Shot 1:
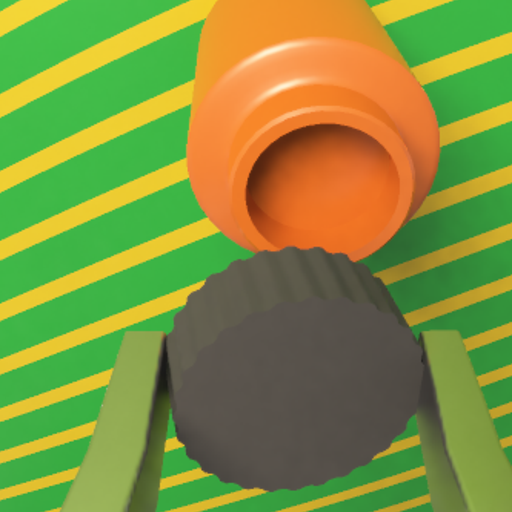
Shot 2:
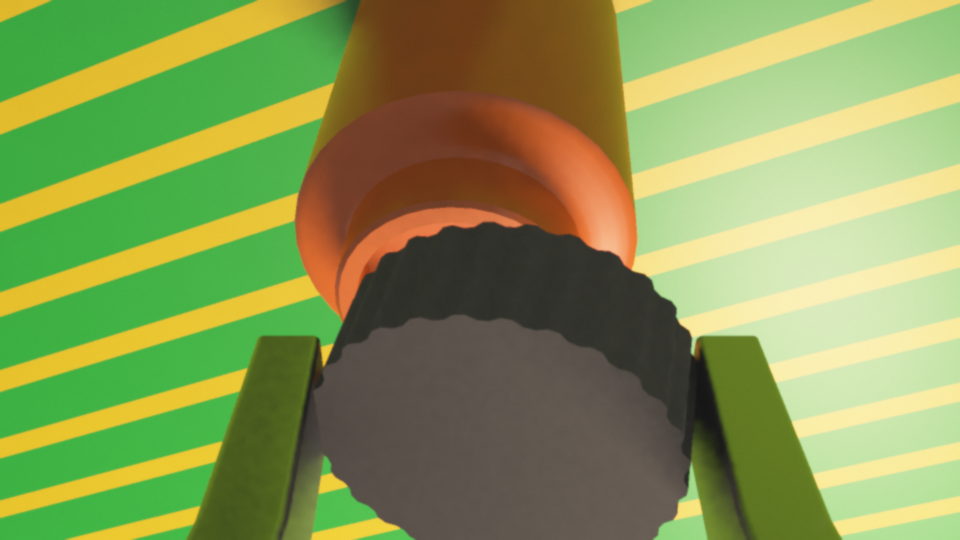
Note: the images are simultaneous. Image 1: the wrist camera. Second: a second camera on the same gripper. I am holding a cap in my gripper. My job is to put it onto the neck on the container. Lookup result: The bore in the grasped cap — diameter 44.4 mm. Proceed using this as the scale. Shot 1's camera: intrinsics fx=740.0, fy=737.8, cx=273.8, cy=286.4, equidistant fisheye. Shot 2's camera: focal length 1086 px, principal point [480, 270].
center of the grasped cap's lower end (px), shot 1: [284, 349]
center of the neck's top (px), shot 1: [323, 194]
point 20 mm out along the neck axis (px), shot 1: [334, 242]
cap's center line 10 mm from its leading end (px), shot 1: [295, 380]
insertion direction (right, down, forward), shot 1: [-0.05, -0.60, 0.80]
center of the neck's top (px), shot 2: [458, 305]
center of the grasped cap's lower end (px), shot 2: [518, 360]
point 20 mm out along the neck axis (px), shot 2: [449, 388]
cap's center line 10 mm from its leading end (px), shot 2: [505, 414]
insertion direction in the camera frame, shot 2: [0.05, -0.62, 0.78]
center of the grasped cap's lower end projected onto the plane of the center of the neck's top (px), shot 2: [524, 223]
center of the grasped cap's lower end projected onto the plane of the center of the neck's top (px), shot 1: [275, 260]
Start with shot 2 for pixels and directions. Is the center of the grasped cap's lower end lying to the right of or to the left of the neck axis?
right
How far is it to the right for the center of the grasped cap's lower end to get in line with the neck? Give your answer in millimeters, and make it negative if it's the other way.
-9.9
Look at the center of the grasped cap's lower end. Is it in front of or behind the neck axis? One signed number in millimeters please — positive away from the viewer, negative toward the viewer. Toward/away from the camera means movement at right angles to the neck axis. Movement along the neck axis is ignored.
-18.4
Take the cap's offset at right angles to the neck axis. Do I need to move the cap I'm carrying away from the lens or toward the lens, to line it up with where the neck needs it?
I need to move it away from the lens.
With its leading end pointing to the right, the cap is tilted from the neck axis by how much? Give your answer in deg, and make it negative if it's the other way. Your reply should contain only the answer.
8
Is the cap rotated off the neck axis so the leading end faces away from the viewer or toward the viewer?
toward
